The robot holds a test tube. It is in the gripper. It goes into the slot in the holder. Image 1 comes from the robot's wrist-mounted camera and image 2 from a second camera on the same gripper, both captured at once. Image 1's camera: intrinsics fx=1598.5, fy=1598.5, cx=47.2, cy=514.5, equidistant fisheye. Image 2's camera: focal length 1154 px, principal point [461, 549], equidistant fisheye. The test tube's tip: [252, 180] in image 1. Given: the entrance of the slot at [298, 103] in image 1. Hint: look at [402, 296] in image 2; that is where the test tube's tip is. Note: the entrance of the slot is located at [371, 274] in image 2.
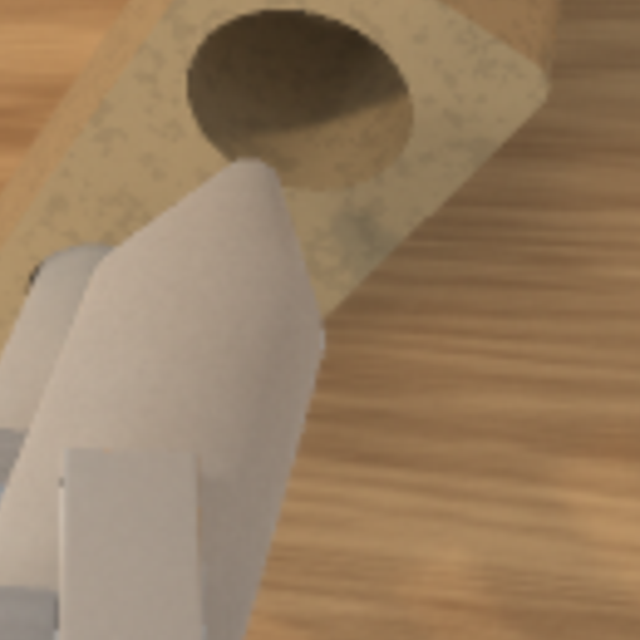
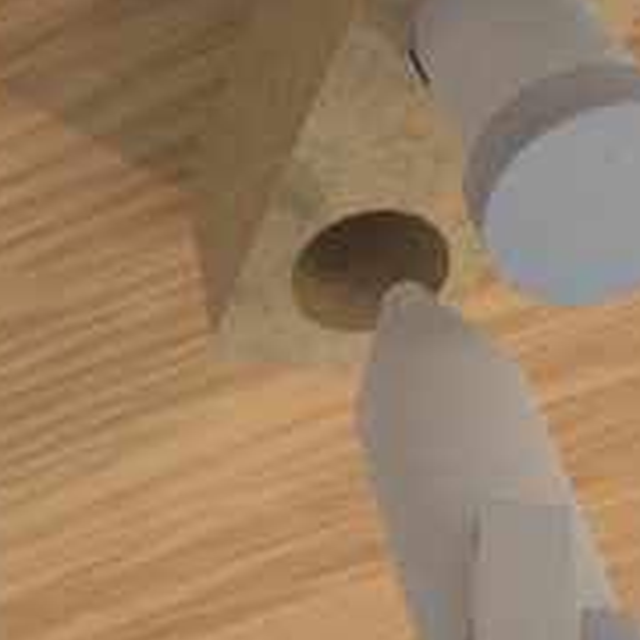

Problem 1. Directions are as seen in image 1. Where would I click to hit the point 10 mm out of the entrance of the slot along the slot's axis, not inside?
[280, 160]
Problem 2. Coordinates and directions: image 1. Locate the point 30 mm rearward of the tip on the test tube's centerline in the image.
[185, 380]
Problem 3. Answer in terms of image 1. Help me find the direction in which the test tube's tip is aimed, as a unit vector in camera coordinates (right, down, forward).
[0.30, -0.78, 0.55]
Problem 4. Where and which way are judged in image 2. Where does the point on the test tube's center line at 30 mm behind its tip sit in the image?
[455, 447]
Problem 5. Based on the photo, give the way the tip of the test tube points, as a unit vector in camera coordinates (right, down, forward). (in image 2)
[-0.26, -0.81, 0.53]
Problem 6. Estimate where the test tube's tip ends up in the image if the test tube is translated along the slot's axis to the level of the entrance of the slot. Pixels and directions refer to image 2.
[387, 253]
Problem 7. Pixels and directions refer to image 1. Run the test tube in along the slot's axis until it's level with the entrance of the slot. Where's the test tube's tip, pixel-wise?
[271, 123]
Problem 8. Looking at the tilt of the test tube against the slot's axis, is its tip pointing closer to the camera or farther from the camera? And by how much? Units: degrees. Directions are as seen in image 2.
0°
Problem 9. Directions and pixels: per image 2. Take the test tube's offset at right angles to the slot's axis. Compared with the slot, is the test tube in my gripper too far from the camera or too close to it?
It's too close to the camera.
